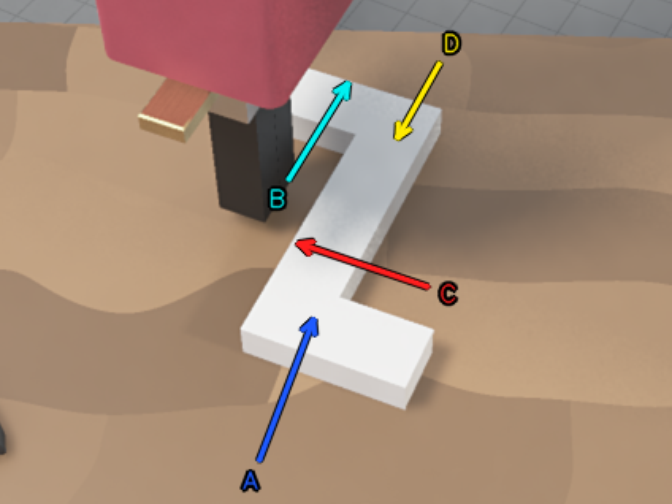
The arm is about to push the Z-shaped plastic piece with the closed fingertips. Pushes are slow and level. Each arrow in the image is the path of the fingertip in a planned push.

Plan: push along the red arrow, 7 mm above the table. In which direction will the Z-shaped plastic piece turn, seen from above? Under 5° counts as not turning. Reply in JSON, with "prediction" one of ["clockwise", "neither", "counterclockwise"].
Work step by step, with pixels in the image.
The push goes from (427, 286) to (299, 243).
In the image, it goes mostly left.
The center of mass is at (348, 223).
The push's line passes below the center of mass.
Pushing left, below the center of mass, turns it clockwise.
Answer: {"prediction": "clockwise"}
